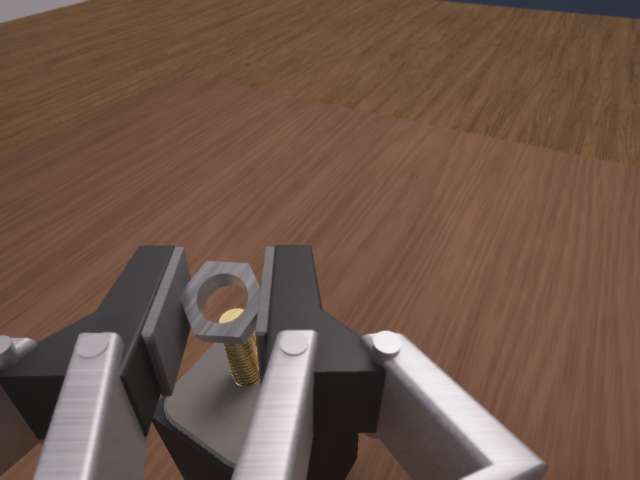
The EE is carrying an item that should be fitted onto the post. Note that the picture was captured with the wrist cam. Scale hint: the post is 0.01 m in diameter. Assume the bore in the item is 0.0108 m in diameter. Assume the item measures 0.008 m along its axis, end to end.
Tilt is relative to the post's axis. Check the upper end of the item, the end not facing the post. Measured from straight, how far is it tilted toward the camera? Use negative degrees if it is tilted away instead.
26°
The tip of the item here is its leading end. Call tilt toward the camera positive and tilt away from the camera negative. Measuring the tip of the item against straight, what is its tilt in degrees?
-26°
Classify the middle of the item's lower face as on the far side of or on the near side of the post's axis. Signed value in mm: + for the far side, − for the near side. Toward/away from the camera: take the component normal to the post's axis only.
-16.3
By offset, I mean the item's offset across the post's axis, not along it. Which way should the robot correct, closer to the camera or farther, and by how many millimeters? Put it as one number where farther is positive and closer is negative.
+16.3 mm
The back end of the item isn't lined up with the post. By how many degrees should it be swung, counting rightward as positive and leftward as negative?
+5°
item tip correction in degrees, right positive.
-5
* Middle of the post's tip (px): (234, 320)
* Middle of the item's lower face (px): (229, 307)
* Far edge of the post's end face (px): (231, 308)
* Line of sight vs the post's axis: 41°
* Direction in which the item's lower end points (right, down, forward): [-0.03, 0.40, 0.91]
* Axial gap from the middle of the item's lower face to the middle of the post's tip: 23.5 mm
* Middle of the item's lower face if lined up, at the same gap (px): (220, 261)
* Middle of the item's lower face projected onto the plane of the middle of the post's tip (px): (243, 366)
